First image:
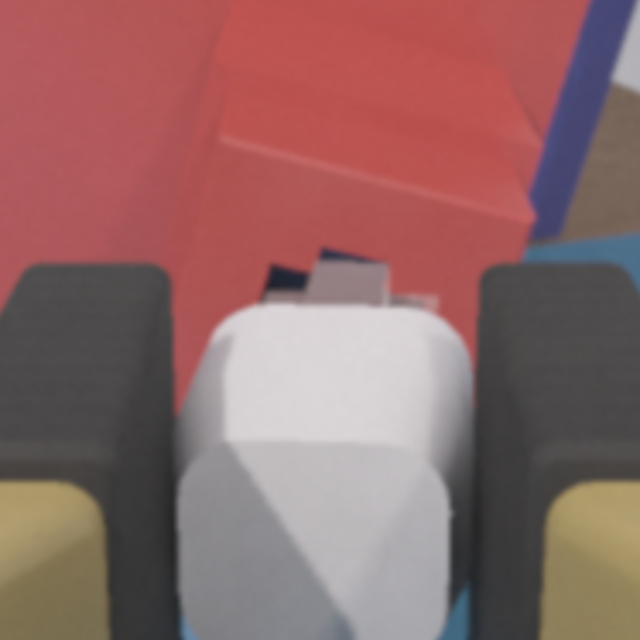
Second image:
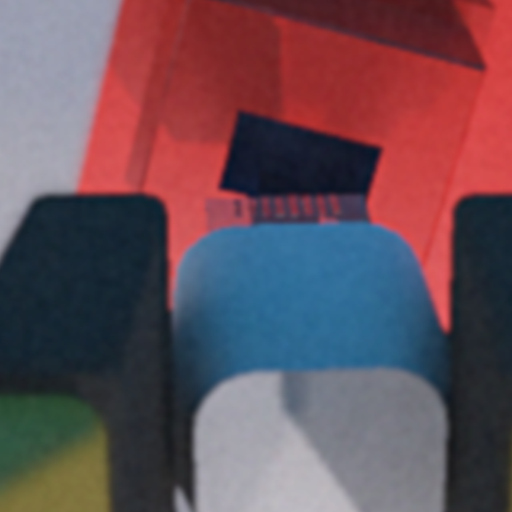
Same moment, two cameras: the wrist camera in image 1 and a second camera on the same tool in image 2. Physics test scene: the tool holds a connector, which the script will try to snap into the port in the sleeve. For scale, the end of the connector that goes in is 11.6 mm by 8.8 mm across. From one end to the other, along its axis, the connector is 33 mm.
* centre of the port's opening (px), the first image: (335, 324)
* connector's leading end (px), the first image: (351, 338)
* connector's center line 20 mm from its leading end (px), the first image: (331, 450)
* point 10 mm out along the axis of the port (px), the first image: (336, 374)
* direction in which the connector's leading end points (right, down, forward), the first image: [0.07, -0.29, 0.96]
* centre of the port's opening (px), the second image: (300, 168)
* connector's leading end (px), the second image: (285, 237)
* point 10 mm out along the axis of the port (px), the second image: (299, 209)
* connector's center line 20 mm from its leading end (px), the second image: (303, 359)
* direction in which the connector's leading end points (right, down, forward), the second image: [-0.07, -0.36, 0.93]
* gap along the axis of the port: 9 mm
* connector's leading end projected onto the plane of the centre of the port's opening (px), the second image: (286, 197)
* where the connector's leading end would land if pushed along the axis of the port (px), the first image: (349, 293)
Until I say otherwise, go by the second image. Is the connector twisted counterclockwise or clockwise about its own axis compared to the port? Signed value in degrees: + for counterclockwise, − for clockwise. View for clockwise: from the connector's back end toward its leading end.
15
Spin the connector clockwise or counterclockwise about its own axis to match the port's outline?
clockwise
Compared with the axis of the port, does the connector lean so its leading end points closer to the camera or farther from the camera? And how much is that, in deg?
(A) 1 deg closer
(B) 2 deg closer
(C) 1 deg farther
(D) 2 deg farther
B
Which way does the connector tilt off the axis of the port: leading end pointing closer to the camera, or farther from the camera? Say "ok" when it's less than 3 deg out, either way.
ok
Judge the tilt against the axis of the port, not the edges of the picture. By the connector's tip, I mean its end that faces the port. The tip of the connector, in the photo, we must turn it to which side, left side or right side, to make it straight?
right
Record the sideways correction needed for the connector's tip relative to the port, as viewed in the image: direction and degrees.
Right, 4°
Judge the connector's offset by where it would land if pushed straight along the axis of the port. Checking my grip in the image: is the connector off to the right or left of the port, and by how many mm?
Left, 1 mm
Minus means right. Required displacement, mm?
-1 mm
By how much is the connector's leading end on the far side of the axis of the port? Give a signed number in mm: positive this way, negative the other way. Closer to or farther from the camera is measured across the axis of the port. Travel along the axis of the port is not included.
2
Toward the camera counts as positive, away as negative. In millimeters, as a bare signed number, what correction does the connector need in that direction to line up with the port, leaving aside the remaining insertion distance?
2
